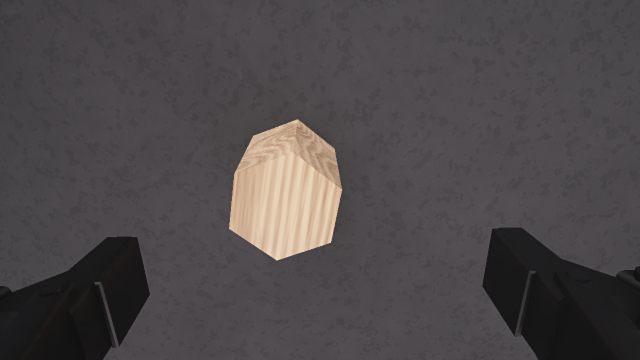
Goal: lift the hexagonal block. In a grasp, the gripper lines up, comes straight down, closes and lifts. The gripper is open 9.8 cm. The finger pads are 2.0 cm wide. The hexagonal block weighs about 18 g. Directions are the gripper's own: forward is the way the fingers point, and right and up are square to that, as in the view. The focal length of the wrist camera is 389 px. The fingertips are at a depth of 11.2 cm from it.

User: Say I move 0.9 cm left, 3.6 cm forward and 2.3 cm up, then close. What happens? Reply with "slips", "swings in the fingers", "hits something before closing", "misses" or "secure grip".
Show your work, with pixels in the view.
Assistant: Open fingertips: [146, 150] and [426, 145]
Their height above the table: 0.9 cm
Way in: clear.
The fingers overlap it by 3.0 cm from their tips.
Width at the pads: 3.1 cm
Once gripped, the pads press on it about 5° from head-on.
Weight: about 18 g
Center of mass: [288, 183], 0.9 cm horizontally from the middle of where it's gripped
The pads can hold that.
Answer: secure grip
